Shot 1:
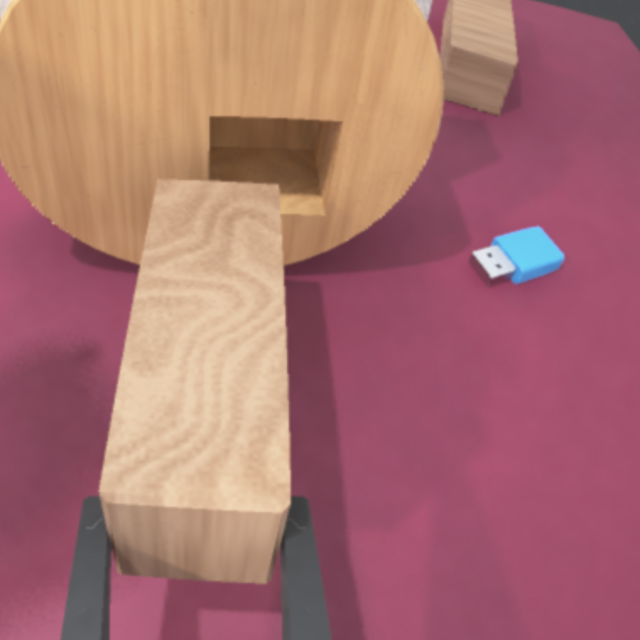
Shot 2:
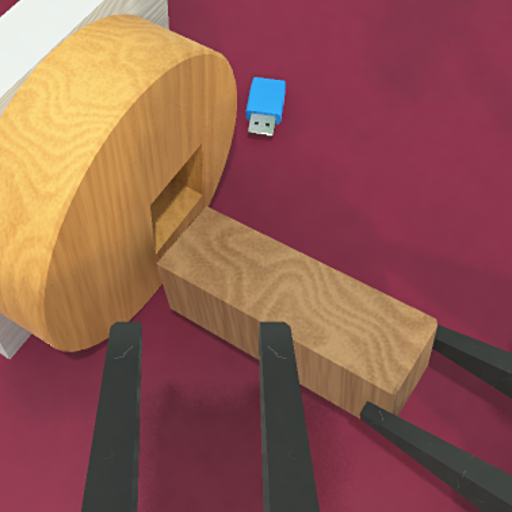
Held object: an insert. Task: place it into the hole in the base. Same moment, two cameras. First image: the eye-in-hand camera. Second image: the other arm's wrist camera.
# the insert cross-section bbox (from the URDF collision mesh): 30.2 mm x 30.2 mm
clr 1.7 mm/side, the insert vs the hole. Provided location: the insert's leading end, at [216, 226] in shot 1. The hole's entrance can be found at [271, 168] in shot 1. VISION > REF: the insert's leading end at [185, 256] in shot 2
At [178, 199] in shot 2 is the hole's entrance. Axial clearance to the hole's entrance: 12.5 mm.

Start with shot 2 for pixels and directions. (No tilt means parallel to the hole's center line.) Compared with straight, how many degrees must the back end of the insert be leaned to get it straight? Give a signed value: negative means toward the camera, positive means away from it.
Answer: +9°
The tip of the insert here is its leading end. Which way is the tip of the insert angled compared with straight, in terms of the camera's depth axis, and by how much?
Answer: Away from the camera, 9°
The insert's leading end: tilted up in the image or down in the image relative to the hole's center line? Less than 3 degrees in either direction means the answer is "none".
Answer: none
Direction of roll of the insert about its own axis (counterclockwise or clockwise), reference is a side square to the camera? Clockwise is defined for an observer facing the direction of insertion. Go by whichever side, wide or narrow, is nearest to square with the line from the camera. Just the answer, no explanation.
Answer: Clockwise
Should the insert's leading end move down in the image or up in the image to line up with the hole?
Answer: Up
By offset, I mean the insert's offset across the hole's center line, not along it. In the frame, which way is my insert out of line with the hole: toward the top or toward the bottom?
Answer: bottom
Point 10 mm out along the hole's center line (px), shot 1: [274, 192]
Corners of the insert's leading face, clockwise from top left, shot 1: [163, 180], [273, 185], [265, 269], [165, 264]
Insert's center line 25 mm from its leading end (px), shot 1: [212, 288]
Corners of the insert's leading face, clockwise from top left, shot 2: [202, 209], [211, 252], [169, 302], [156, 261]
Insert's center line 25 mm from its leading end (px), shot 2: [240, 286]
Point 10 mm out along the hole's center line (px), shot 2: [200, 211]
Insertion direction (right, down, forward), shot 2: [-0.84, -0.45, 0.31]
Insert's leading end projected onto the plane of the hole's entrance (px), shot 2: [158, 241]
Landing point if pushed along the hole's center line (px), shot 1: [216, 195]
